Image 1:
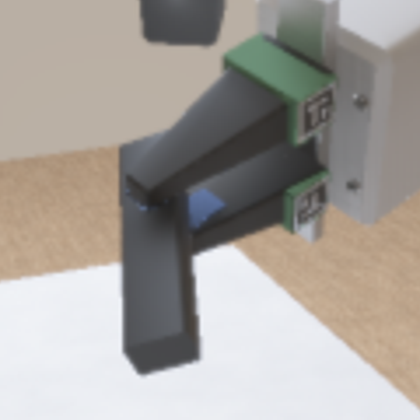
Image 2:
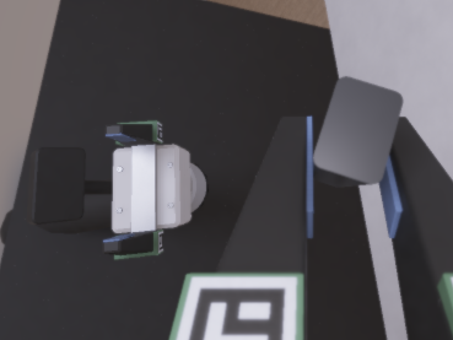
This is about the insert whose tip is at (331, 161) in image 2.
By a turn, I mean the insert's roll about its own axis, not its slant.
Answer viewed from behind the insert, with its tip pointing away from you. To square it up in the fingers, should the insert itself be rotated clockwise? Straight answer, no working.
no
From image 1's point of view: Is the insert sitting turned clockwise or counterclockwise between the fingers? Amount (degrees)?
counterclockwise, 18 degrees
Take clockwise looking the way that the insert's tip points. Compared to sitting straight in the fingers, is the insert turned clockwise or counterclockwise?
clockwise
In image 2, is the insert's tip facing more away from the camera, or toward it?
away
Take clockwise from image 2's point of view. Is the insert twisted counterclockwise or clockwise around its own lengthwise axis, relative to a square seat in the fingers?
clockwise
